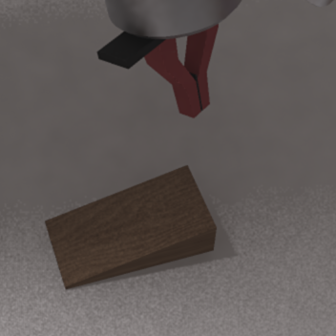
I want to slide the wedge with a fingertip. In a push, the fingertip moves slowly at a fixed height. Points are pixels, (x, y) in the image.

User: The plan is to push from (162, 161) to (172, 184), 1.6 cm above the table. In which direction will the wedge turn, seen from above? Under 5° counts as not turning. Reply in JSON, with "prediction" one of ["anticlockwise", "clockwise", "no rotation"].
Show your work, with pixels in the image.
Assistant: In the image, it goes mostly down.
The center of mass is at (147, 224). Projected to the push's height, it's at (147, 217).
The push's line passes right of the center of mass.
Pushing down, right of the center of mass, turns it clockwise.
Answer: {"prediction": "clockwise"}
